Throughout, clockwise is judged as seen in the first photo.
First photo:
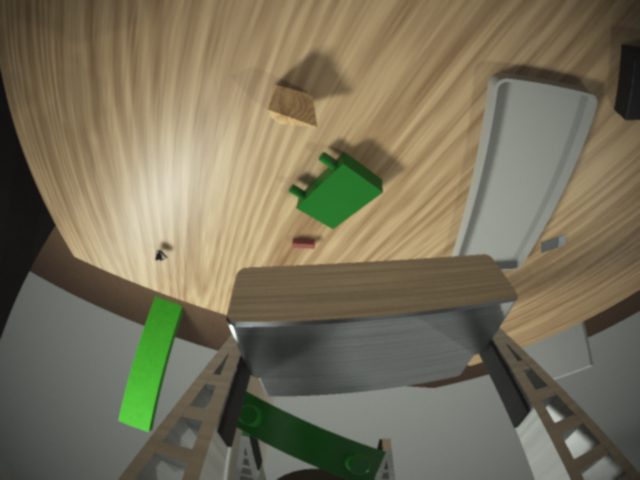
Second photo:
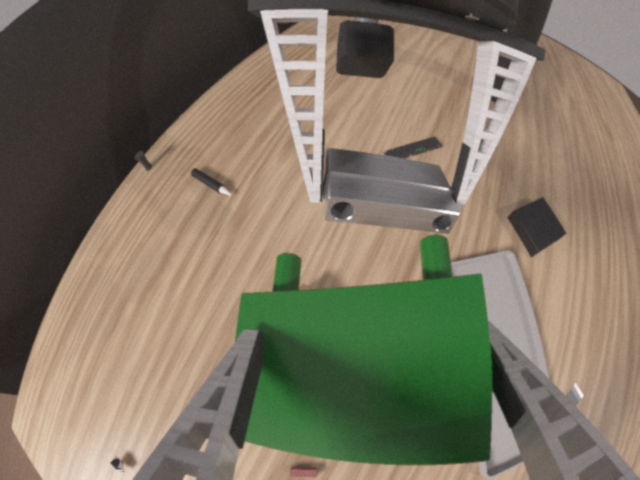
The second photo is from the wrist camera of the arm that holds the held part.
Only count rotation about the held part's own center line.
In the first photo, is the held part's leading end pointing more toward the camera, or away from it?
Toward
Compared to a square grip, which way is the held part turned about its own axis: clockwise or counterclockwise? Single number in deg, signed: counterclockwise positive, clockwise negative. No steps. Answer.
-19
